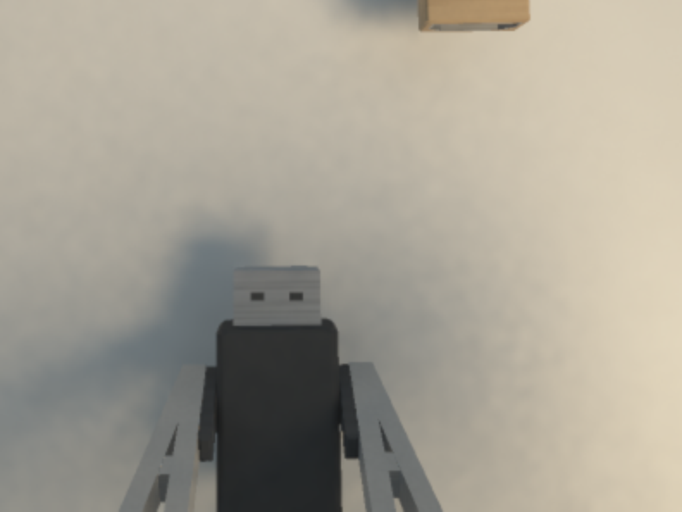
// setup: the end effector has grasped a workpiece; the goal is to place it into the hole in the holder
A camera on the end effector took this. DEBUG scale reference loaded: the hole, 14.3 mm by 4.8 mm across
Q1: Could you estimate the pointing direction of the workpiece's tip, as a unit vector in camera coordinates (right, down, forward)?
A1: [-0.01, -0.99, 0.12]

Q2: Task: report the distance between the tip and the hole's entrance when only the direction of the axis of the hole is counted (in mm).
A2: 39.8 mm

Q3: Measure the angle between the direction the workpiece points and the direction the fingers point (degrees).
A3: 63°

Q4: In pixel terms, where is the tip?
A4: [276, 267]

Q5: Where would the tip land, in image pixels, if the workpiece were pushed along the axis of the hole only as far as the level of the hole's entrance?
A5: [273, 30]

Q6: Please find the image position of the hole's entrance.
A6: [472, 27]

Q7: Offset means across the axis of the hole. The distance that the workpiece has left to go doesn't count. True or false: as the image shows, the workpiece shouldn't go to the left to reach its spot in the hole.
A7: True

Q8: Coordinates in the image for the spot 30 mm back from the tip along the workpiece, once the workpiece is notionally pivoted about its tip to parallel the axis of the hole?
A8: [279, 460]
